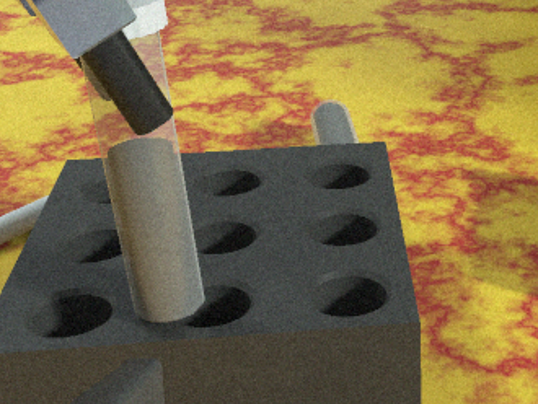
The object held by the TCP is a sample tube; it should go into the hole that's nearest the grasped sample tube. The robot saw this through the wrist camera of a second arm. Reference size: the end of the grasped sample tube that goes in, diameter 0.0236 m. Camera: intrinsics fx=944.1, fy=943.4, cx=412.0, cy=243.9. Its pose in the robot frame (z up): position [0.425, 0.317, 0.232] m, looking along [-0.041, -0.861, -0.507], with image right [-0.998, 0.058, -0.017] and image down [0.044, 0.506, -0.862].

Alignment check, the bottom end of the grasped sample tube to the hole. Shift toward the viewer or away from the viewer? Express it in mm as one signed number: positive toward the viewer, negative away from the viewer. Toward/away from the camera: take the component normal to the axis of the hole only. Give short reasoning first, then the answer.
Bottom at (170, 305), hole at (211, 301)
Gap along the axis ≈ 2.2 mm
Pushed straight in, it lands at (170, 310)
Its miss has a component of 1.9 px toward the viewer
Scale that way ≈ 1.57 px/mm
Offset = 1.9 / 1.57 = 1.2 mm
Answer: -1.2
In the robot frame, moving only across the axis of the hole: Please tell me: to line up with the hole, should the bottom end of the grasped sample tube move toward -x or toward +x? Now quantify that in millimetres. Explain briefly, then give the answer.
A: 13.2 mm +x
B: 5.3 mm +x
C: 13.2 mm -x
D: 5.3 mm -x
Move to the right ≈ 13.9 mm, along [-0.97, -0.23, 0.00]
Move away from the viewer ≈ 1.2 mm, along [0.23, -0.97, 0.00]
x: 13.9 × -0.97 + 1.2 × 0.23 = -13.2 mm
Answer: C
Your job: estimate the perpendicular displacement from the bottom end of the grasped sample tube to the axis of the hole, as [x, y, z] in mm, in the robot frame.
[-13.3, -4.3, 0.0]
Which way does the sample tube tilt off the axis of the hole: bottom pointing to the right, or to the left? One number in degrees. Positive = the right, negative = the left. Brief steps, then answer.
Bottom at (170, 305)
50 mm back along its center line: (144, 171)
If it were straight, that would be at (146, 173)
The difference has a component of 2.0 px to the left
At about 3.28 px/mm, that's 2.0 / 3.28 = 0.6 mm
Its top leans asin(0.6 / 50) = 1° that way, so its bottom points to the right
Answer: +1
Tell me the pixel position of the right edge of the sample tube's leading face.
(201, 299)
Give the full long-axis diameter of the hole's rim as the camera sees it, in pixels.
79 px
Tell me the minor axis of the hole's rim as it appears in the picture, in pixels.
42 px
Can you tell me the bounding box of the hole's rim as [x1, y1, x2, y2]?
[172, 280, 250, 323]
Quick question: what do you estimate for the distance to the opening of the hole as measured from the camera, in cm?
33.6 cm
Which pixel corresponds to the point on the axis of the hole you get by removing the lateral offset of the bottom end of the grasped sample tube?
(210, 296)
